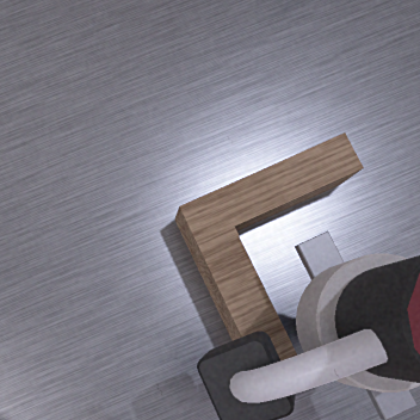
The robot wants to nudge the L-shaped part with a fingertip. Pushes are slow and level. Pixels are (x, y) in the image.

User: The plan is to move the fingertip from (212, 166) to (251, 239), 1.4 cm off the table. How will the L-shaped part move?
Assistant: It slides along with almost no turn.
